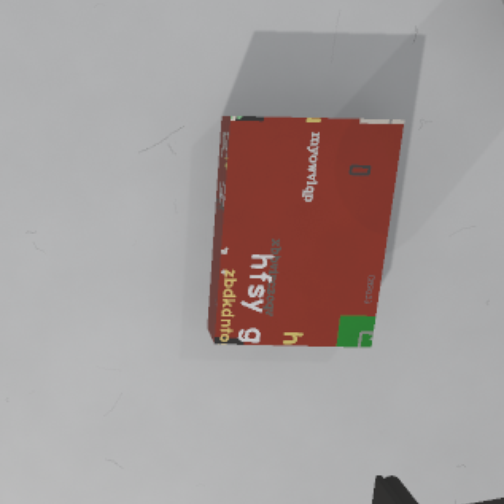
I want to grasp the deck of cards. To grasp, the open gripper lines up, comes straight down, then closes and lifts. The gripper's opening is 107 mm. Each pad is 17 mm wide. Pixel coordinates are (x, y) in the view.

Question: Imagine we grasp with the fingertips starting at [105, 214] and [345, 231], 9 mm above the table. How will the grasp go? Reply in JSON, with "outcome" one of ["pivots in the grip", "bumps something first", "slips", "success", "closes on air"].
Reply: {"outcome": "bumps something first"}
